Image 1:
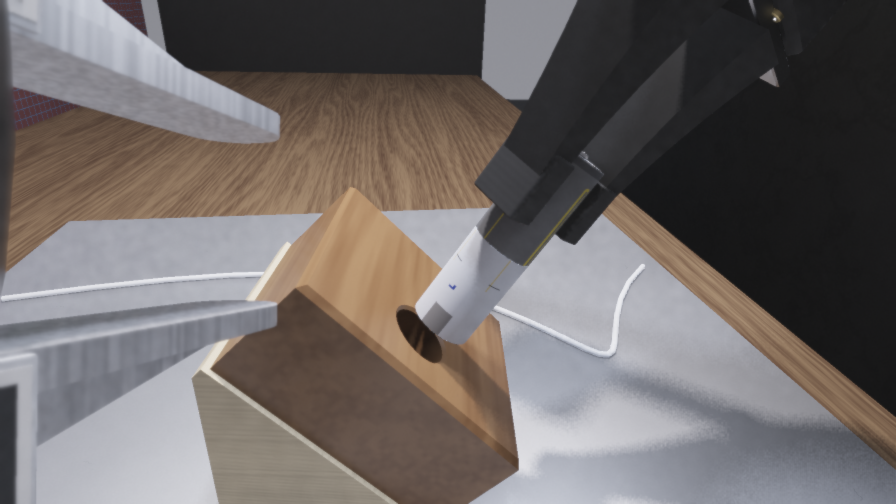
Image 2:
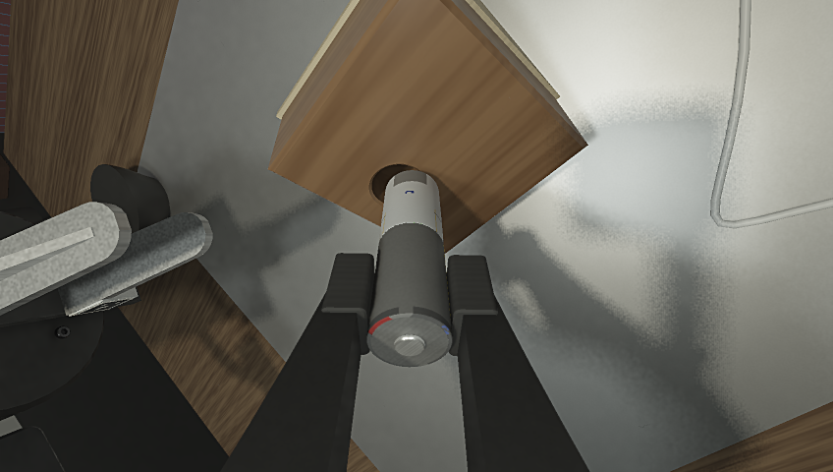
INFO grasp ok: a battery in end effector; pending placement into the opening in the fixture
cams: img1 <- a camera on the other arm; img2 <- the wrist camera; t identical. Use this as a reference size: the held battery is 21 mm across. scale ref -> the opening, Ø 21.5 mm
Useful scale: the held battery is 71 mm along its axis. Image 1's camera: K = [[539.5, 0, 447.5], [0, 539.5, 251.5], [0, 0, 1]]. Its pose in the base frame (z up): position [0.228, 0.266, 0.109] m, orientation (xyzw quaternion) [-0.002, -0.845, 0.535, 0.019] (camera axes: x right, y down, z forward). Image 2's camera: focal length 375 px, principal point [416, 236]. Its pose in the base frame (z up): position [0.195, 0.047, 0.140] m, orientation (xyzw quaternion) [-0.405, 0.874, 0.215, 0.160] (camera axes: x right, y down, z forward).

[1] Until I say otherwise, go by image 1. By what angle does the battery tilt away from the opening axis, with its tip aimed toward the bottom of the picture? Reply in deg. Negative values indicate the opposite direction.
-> 11

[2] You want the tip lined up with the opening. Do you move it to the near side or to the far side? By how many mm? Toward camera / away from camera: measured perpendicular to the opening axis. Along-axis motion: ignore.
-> Near side, 5.1 mm

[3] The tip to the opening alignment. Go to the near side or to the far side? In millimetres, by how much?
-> Near side, 5.1 mm
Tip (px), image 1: [440, 322]
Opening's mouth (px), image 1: [421, 333]
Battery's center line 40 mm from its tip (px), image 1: [514, 230]
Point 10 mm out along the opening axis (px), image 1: [443, 315]
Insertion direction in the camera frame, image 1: [-0.72, 0.62, 0.30]
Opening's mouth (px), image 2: [398, 187]
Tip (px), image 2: [412, 193]
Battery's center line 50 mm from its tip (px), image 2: [410, 284]
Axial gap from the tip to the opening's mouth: 5.5 mm
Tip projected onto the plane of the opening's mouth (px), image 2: [410, 184]
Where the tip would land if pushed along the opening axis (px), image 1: [429, 332]
